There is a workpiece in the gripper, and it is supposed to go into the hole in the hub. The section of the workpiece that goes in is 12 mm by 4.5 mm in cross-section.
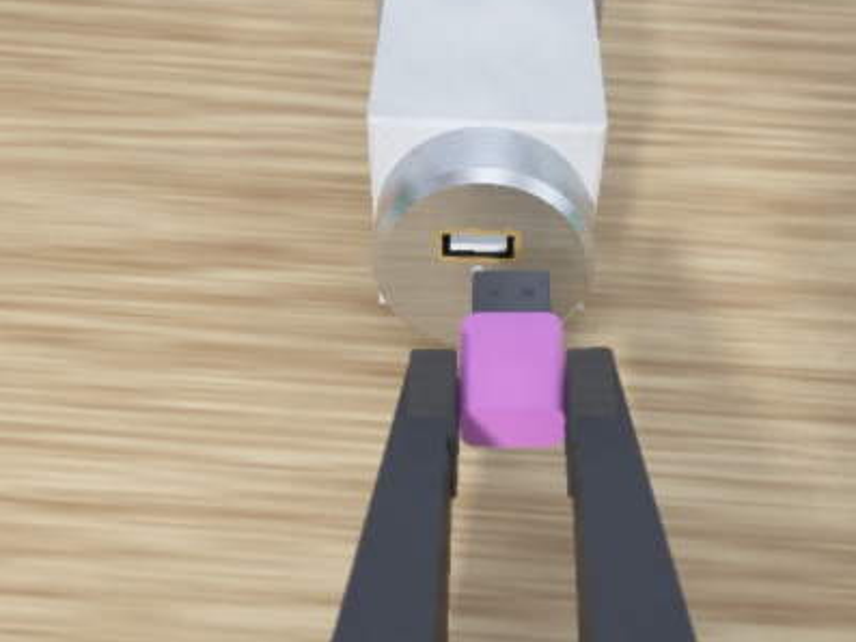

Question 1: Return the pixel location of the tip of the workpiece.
(511, 280)
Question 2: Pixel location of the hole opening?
(478, 246)
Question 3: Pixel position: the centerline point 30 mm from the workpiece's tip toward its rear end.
(511, 418)
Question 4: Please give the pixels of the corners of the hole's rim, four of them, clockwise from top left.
(442, 233), (515, 235), (513, 258), (442, 256)
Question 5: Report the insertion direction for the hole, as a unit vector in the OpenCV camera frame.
[0.01, -0.79, 0.62]
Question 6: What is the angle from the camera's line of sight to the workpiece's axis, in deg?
39°
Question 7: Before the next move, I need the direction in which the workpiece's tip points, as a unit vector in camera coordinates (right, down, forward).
[0.01, -0.79, 0.62]
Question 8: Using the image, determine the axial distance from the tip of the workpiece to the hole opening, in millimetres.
15.4 mm
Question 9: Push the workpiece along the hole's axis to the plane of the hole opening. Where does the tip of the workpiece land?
(510, 221)
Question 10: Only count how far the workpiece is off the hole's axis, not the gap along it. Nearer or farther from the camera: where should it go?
farther
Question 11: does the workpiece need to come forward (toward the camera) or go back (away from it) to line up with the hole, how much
back, 5.1 mm
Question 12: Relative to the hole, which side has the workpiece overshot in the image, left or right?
Right
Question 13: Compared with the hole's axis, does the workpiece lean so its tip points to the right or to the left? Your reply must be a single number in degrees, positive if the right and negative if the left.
0
